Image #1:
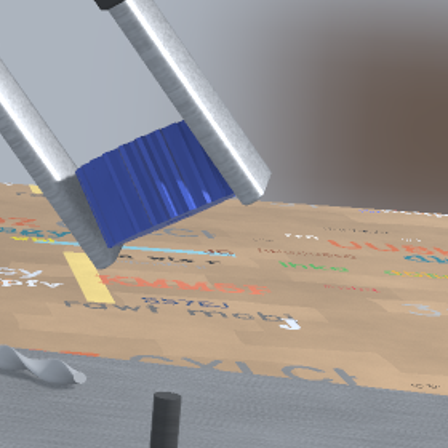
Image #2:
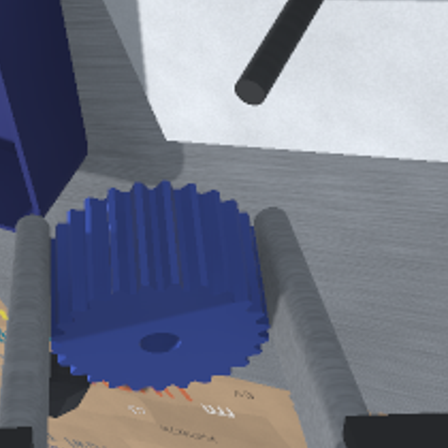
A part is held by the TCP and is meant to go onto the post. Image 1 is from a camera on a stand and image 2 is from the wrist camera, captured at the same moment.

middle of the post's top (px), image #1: (167, 395)
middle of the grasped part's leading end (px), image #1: (178, 218)
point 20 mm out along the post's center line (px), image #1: (174, 317)
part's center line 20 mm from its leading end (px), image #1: (145, 144)
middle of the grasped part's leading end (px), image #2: (152, 245)
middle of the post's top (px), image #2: (249, 92)
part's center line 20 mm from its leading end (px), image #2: (159, 339)
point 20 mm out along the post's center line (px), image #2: (209, 159)
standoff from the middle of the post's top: 45.3 mm
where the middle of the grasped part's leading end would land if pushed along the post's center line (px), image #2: (250, 84)
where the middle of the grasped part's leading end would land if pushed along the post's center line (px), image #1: (163, 397)
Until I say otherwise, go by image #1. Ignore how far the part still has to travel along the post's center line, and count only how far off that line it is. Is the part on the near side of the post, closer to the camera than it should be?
Yes
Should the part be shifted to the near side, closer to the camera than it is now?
No
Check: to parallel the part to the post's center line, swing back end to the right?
yes
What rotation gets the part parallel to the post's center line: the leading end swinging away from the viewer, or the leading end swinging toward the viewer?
away
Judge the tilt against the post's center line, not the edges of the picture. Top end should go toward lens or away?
toward
